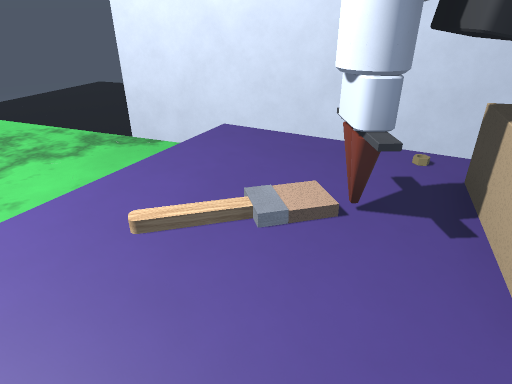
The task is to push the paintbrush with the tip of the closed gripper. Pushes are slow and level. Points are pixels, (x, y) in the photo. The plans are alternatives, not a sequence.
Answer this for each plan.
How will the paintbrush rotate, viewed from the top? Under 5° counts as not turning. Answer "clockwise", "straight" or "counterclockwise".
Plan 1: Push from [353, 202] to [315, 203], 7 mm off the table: straight
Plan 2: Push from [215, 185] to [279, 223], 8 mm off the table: counterclockwise
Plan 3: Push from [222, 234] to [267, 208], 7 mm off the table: counterclockwise
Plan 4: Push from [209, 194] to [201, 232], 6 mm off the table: counterclockwise
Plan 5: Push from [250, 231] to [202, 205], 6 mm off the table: clockwise
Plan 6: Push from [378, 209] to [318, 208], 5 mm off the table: straight
